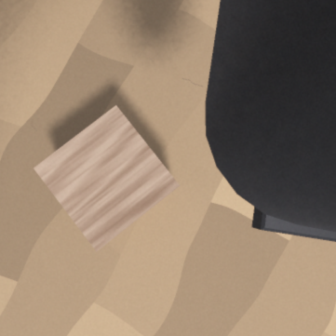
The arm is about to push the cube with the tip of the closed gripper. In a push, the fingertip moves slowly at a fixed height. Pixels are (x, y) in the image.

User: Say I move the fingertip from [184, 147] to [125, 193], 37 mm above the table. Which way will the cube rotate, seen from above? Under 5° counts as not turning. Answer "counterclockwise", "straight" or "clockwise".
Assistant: clockwise

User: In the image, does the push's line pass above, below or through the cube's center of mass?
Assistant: Below it

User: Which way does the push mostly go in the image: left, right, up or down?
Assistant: left
